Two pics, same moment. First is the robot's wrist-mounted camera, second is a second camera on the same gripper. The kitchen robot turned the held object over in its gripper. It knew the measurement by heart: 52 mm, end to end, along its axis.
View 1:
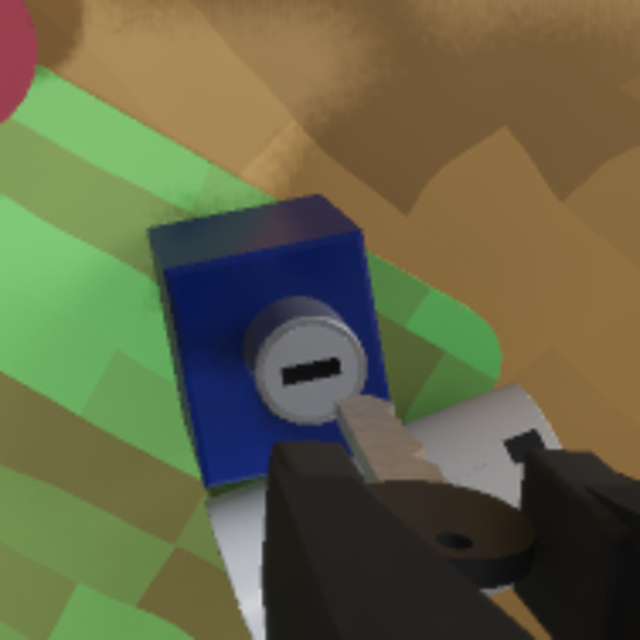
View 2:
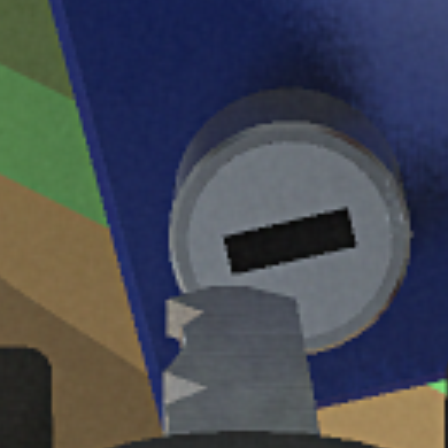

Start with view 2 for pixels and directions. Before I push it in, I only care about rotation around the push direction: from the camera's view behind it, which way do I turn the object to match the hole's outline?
Counterclockwise

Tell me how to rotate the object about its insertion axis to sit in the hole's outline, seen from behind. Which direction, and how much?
Counterclockwise, 14 degrees

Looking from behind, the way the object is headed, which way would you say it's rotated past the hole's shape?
Clockwise.

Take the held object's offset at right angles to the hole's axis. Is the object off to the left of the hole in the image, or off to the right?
It's off to the left.

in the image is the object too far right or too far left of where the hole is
too far left

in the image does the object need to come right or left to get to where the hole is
right

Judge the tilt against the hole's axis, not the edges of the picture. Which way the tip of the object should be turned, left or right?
It should be turned to the right.

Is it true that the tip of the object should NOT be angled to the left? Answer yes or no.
yes
